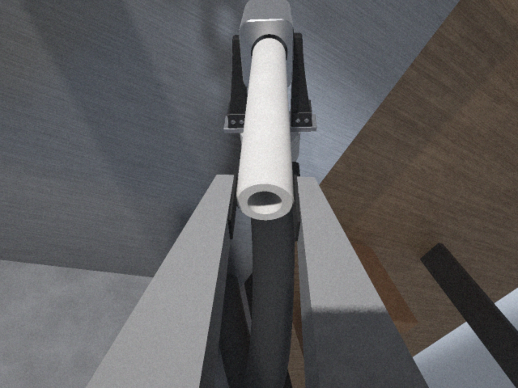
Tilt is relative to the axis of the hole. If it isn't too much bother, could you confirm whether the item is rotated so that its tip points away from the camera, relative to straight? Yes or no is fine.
No
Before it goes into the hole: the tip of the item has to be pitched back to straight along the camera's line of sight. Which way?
Away from the lens
